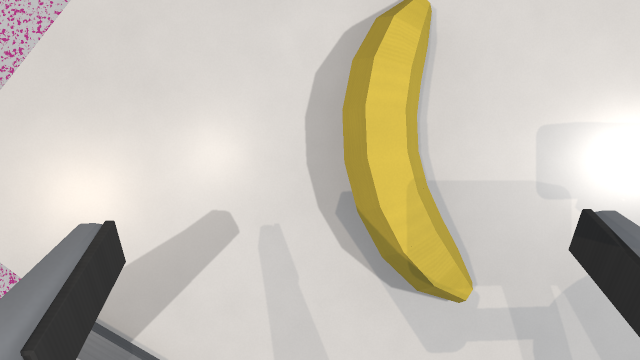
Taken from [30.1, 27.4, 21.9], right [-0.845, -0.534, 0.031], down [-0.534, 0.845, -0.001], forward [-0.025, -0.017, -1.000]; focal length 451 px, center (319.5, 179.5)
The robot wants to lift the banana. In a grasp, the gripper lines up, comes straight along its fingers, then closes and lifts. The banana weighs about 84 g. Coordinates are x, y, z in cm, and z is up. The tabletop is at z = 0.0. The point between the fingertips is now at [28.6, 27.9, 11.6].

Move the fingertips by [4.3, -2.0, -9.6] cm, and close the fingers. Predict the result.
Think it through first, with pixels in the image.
Open fingertips: [150, 120] and [388, 116]
Their height above the table: 2.1 cm
Way in: a finger hits the banana at [393, 140].
Answer: A finger hits the banana on the way in.
